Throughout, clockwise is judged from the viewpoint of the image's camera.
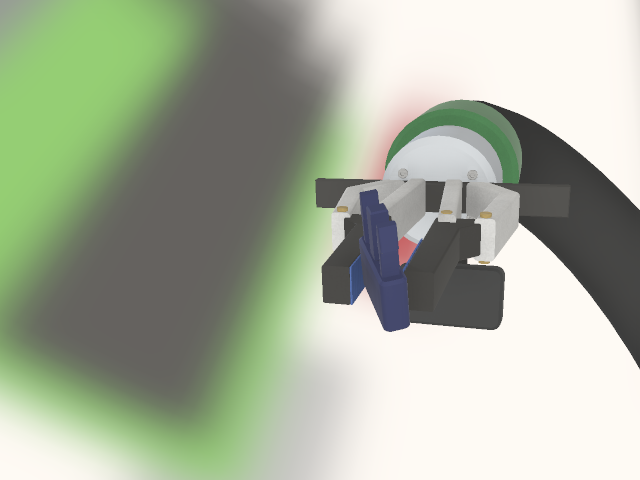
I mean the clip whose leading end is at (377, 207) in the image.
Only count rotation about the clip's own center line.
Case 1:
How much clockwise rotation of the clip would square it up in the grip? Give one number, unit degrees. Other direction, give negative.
+28
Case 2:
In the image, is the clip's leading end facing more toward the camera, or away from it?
Toward
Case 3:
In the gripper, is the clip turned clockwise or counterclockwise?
Counterclockwise
